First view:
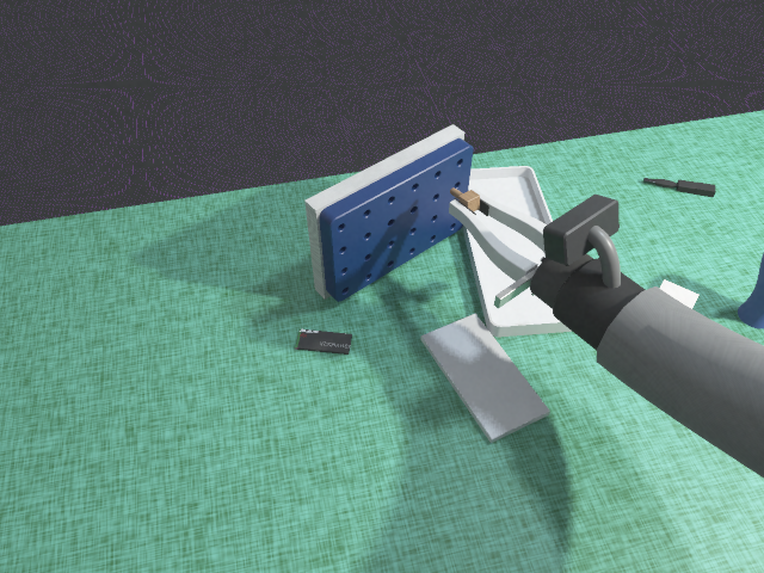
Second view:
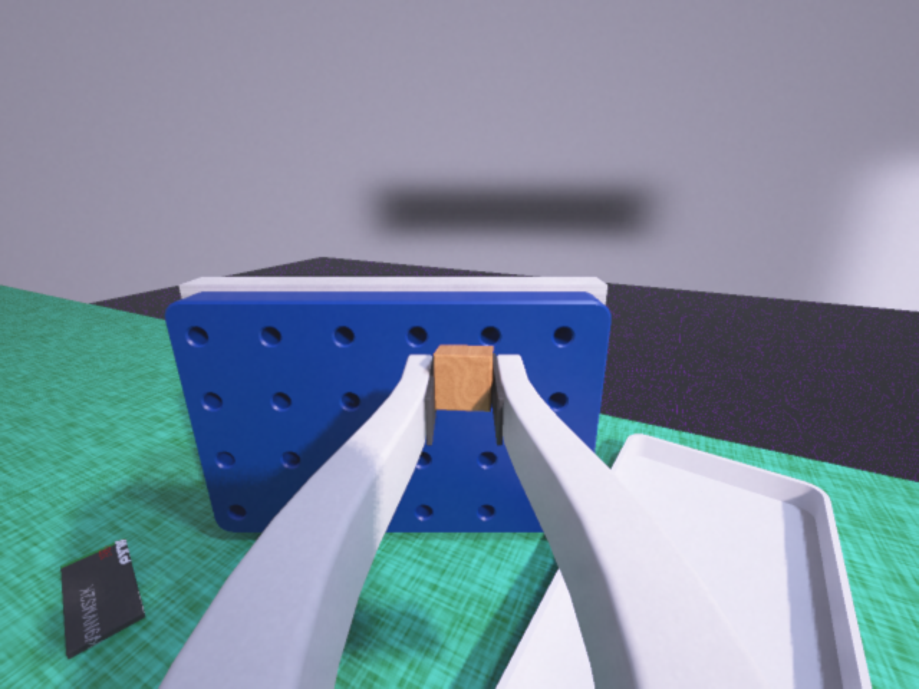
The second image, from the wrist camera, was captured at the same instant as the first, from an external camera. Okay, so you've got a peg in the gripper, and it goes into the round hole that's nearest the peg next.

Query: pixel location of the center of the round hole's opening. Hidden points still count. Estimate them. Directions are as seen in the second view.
(490, 336)
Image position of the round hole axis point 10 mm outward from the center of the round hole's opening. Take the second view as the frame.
(491, 345)
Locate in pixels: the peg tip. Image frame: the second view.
(471, 355)
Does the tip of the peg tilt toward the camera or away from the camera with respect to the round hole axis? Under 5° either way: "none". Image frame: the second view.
Away
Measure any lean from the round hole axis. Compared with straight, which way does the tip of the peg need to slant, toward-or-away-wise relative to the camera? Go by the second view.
Toward the camera
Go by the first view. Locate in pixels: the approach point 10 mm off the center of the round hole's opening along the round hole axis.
(444, 179)
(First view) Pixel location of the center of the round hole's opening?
(437, 174)
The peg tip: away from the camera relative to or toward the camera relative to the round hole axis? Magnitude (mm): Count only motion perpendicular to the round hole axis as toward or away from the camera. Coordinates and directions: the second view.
Toward, 4.3 mm
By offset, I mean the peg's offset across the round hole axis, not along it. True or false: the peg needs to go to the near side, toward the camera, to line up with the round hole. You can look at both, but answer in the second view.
False
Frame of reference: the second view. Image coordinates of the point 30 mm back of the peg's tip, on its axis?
(463, 378)
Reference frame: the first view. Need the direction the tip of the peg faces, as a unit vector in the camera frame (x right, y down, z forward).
[-0.55, -0.51, 0.67]
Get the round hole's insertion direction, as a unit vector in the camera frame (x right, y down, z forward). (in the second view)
[0.00, -0.33, 0.94]
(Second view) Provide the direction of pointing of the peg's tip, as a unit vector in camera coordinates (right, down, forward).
[0.09, -0.17, 0.98]
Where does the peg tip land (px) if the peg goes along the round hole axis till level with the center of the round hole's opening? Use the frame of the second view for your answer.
(470, 328)
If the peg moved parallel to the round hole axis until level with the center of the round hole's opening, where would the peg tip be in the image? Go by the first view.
(432, 175)
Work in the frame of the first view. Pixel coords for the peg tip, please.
(451, 190)
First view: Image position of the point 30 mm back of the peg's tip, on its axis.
(470, 203)
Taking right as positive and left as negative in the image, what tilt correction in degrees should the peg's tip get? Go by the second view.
-4°
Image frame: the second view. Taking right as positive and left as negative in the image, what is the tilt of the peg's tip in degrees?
4°
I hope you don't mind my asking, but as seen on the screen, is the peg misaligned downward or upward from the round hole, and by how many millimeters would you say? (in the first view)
Downward, 4.0 mm
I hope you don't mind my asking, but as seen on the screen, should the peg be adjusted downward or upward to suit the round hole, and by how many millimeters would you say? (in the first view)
Upward, 4.0 mm
